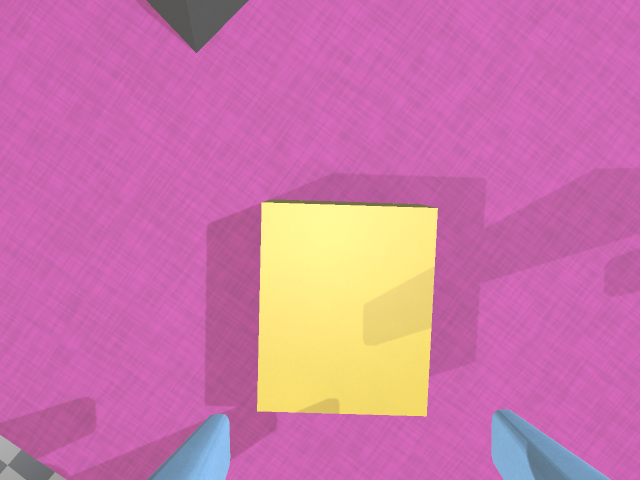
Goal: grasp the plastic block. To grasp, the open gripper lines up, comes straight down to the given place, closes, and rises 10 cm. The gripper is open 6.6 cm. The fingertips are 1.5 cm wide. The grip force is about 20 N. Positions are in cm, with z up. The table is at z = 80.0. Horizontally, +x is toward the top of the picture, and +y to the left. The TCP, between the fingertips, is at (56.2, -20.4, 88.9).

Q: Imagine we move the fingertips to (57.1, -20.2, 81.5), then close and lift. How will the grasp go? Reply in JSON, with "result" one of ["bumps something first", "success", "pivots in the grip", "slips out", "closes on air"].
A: {"result": "success"}

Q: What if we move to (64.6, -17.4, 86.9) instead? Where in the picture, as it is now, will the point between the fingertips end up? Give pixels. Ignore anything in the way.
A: (249, 108)

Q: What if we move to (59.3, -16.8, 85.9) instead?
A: (235, 293)
